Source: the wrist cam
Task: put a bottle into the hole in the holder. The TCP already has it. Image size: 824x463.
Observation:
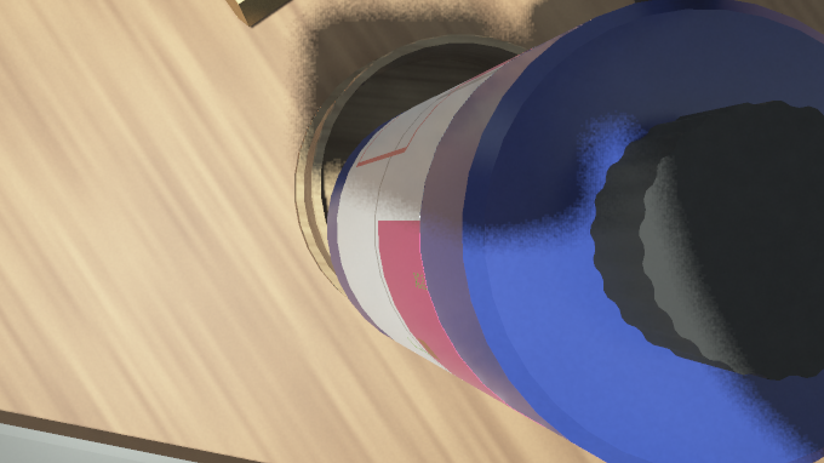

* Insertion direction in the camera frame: [0.02, 0.07, 1.00]

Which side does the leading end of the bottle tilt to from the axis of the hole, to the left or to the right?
Left

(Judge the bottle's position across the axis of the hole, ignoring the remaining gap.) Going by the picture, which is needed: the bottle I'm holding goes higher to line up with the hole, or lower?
higher

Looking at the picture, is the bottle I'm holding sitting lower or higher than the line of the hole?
lower
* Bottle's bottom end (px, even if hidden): (449, 228)
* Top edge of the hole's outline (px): (461, 43)
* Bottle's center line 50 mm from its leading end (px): (525, 231)

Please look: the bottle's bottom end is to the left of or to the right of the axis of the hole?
Left

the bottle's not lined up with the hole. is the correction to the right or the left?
to the right
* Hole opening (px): (463, 184)
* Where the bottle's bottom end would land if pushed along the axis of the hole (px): (448, 228)
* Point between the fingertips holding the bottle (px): (680, 235)
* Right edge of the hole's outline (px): (607, 184)
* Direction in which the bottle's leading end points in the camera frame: [-0.03, 0.07, 1.00]
